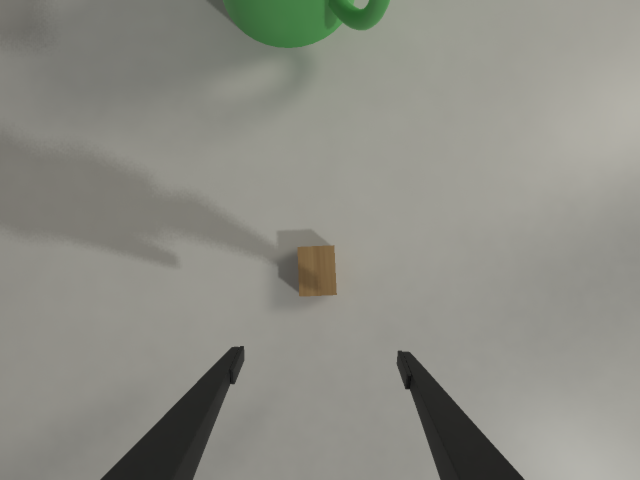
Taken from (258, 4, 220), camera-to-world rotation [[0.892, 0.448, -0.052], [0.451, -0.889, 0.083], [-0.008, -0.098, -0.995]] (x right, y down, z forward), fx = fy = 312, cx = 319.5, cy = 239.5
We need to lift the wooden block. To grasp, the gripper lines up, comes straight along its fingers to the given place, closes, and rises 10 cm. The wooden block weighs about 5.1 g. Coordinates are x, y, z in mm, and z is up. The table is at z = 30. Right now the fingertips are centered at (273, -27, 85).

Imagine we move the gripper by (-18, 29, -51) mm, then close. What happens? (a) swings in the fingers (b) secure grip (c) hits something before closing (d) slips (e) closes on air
b

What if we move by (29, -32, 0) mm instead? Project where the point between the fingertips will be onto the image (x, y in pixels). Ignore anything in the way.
(348, 461)

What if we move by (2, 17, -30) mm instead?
(338, 310)

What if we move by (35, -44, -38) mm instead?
(342, 443)

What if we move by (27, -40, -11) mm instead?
(335, 460)

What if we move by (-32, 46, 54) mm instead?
(289, 195)

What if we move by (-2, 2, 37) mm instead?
(318, 378)
